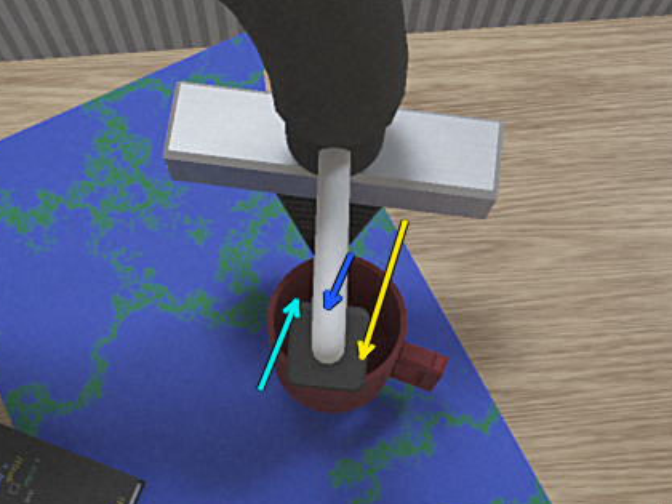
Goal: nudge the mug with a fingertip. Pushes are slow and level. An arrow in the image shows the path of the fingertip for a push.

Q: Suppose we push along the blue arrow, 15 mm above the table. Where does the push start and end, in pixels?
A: From (350, 255) to (327, 306)

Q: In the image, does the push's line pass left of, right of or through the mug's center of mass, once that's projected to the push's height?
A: Left of it

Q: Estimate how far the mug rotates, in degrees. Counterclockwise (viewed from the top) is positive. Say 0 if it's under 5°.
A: 11
